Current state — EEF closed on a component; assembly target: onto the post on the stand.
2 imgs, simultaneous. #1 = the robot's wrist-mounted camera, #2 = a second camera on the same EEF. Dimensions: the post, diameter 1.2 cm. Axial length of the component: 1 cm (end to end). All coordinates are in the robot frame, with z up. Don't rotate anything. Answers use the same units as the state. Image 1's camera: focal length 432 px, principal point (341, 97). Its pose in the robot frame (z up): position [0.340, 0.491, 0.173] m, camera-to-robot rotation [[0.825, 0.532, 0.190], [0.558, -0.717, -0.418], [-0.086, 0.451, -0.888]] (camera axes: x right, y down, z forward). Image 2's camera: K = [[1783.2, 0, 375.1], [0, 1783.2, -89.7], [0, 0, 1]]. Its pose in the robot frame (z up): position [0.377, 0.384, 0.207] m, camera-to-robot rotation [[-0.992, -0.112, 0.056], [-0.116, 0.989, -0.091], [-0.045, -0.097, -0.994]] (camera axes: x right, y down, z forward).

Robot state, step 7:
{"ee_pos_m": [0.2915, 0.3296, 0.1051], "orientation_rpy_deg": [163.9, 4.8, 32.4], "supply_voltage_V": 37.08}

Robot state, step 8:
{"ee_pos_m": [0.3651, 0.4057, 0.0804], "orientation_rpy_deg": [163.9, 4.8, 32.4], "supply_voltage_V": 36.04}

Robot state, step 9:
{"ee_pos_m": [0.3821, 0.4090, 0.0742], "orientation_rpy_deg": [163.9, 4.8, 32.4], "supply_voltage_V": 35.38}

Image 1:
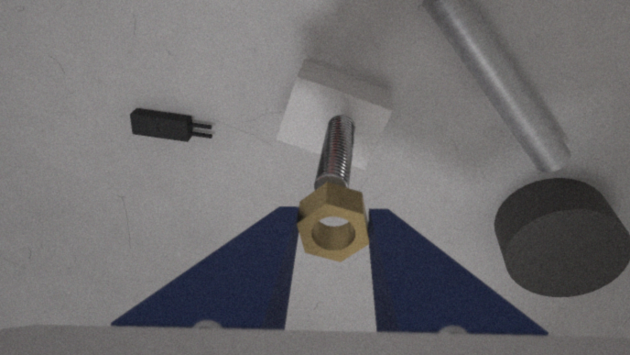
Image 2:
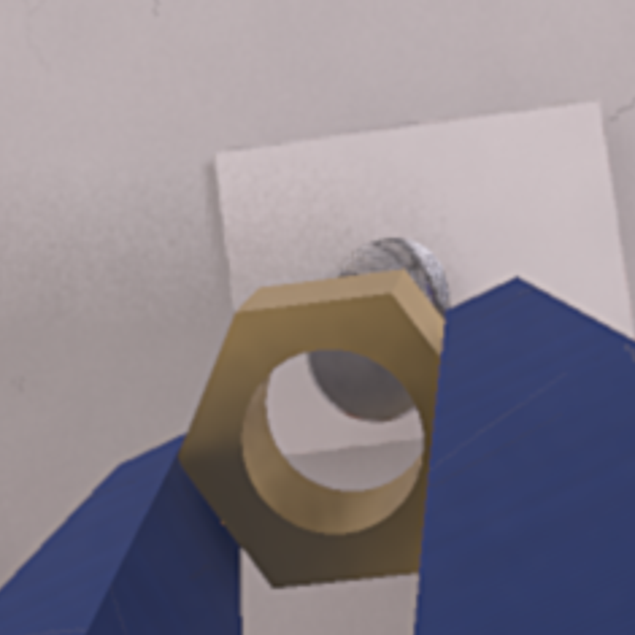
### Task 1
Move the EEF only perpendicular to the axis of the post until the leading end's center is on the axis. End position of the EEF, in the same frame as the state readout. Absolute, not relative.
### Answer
[0.3810, 0.4066, 0.0742]
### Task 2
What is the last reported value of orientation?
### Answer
[163.9, 4.8, 32.4]
